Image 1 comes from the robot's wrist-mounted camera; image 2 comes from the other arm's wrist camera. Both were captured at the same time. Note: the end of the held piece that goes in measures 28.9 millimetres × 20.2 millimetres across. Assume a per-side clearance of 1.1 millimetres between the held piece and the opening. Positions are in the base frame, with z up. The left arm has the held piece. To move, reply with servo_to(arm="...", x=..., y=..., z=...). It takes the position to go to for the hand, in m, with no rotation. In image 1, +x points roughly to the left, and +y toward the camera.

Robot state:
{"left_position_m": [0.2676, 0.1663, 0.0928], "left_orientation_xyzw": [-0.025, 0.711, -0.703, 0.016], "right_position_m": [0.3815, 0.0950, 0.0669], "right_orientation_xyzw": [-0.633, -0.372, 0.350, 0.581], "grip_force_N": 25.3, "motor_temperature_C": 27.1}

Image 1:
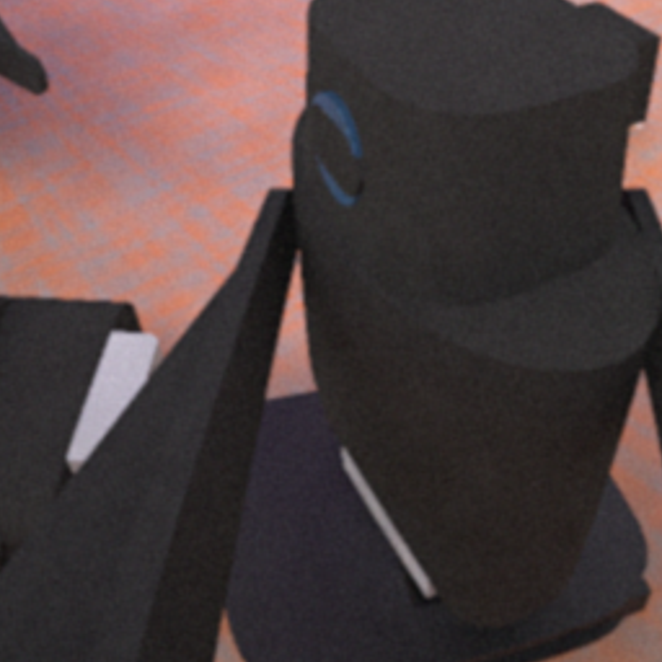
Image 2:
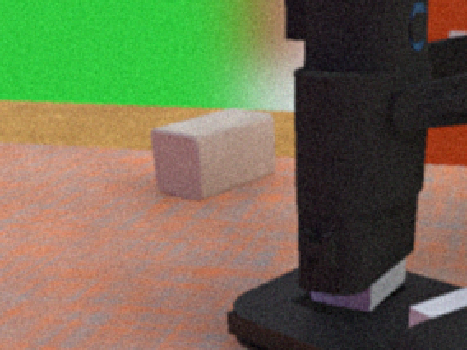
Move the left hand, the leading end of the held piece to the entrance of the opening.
servo_to(arm="left", x=0.2645, y=0.1650, z=0.0908)
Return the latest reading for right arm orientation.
[-0.633, -0.372, 0.350, 0.581]
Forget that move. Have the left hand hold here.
servo_to(arm="left", x=0.2676, y=0.1663, z=0.0928)
